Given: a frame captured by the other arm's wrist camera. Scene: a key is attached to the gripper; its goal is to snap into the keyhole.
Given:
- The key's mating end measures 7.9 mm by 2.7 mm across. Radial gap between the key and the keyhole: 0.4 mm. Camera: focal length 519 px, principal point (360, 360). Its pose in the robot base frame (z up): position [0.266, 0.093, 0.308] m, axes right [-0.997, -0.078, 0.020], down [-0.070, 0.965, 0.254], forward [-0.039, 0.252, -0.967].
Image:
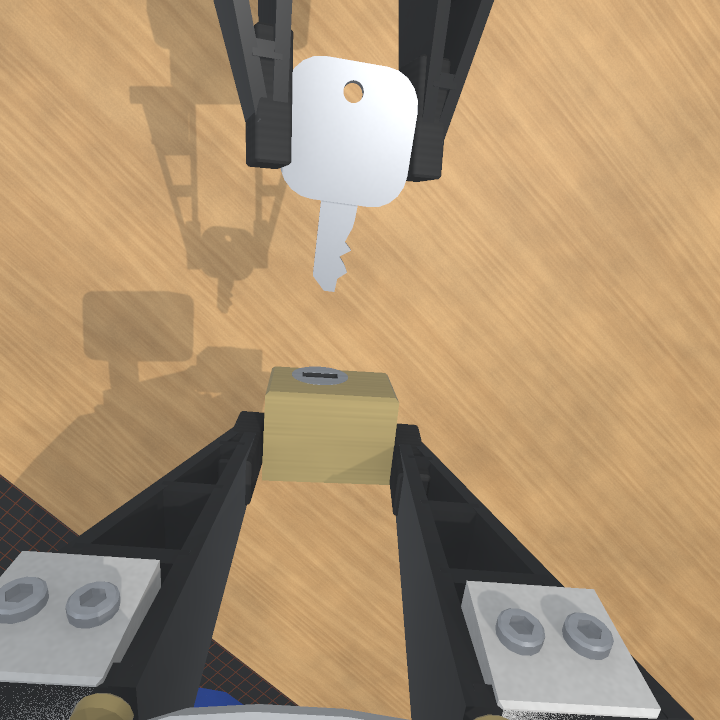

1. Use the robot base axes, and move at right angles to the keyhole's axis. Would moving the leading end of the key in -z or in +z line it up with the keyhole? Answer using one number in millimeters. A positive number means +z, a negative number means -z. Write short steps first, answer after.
Move right ≈ -0.6 mm, along [-1.00, 0.01, -0.03]
Move away from the camera ≈ 5.4 mm, along [0.03, -0.04, -1.00]
z: -0.6 × -0.03 + 5.4 × -1.0 = -5.4 mm
=> -5.4

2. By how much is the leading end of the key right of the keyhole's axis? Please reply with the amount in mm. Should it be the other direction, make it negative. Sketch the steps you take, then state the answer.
Tip at (328, 289), keyhole at (320, 375)
Gap along the axis ≈ 22.1 mm
Pushed straight in, it lands at (322, 382)
Its miss has a component of 2.5 px right
Scale that way ≈ 4.16 px/mm
Offset = 2.5 / 4.16 = 0.6 mm
=> 0.6

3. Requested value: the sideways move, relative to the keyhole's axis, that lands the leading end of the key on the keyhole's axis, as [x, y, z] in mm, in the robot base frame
[0.8, -0.2, -5.3]

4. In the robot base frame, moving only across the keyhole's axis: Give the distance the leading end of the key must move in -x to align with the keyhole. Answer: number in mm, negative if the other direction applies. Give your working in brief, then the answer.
Move right ≈ -0.6 mm, along [-1.00, 0.01, -0.03]
Move away from the camera ≈ 5.4 mm, along [0.03, -0.04, -1.00]
x: -0.6 × -1.0 + 5.4 × 0.03 = 0.8 mm
=> -0.8

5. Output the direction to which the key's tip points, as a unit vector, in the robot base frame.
[0.06, 0.99, -0.09]

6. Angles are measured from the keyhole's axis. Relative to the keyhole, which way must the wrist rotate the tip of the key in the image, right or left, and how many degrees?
Right, 3 degrees

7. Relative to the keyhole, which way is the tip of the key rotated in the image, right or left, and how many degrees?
Left, 3 degrees

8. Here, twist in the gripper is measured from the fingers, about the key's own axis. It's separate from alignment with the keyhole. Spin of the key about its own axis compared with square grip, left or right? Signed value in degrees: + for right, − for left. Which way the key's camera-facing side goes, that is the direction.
-17

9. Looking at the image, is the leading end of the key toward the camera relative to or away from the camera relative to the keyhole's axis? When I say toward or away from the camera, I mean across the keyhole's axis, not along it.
toward

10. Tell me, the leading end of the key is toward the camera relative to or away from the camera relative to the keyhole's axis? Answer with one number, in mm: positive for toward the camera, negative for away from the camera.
5.4

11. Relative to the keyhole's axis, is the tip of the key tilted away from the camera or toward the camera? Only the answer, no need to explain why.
away

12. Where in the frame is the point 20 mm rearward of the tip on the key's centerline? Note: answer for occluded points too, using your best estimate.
(340, 197)

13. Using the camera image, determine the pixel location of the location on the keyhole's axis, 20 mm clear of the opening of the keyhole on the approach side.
(325, 294)

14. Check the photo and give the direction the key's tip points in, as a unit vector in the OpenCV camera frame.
[-0.14, 0.93, 0.34]

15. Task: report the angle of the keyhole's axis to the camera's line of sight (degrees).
71

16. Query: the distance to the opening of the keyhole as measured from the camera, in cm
12.8 cm

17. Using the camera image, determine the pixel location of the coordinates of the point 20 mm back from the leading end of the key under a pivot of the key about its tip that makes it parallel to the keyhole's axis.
(335, 196)

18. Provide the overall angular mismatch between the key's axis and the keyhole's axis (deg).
4
